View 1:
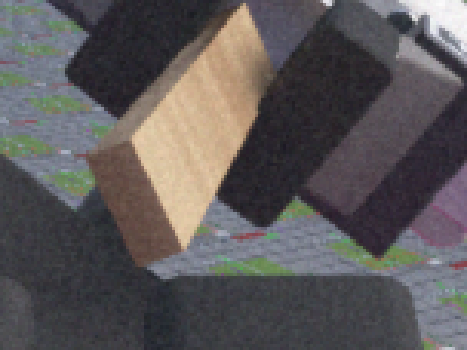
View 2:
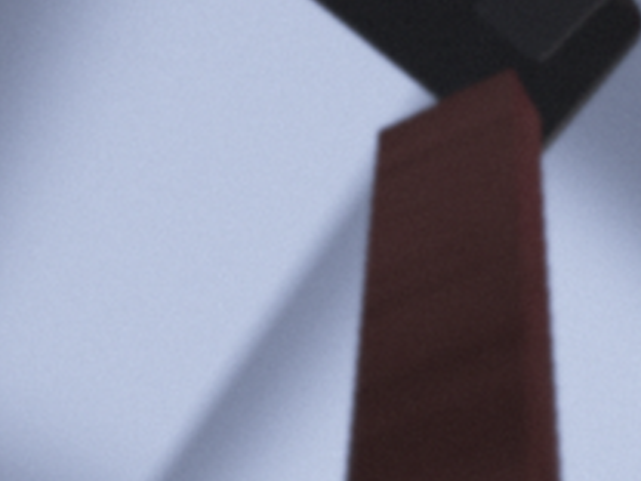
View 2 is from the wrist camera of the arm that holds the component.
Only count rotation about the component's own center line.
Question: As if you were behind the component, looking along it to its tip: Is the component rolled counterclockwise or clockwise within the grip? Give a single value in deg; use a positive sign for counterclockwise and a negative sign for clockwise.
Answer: 28.2
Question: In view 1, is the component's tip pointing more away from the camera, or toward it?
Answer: toward
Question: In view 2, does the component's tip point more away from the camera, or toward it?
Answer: away
